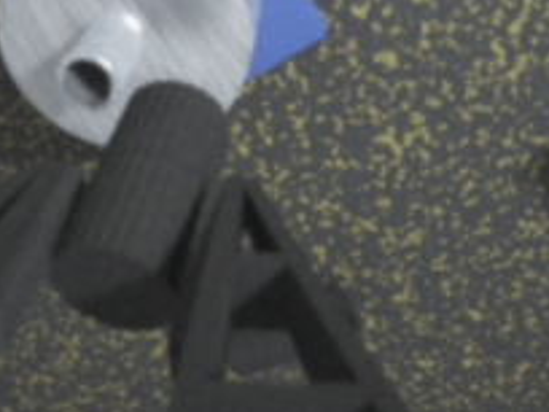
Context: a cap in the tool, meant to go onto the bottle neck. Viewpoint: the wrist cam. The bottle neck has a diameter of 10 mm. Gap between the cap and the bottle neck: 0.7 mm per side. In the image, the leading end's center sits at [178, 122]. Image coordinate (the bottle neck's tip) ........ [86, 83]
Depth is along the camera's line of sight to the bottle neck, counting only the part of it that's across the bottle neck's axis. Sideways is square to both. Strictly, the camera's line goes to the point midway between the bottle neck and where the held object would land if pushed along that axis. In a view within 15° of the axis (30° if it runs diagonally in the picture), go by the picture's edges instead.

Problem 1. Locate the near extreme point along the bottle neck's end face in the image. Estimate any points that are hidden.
[98, 58]
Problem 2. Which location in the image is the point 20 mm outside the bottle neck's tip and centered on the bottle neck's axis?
[48, 143]
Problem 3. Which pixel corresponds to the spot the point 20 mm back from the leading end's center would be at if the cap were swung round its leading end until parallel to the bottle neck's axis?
[152, 196]
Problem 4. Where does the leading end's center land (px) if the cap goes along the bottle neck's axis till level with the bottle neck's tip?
[187, 95]
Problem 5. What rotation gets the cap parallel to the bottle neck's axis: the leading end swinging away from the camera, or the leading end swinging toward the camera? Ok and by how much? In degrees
away, 14°
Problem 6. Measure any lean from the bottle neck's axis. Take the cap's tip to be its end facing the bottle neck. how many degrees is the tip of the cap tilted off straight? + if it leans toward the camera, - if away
+14°
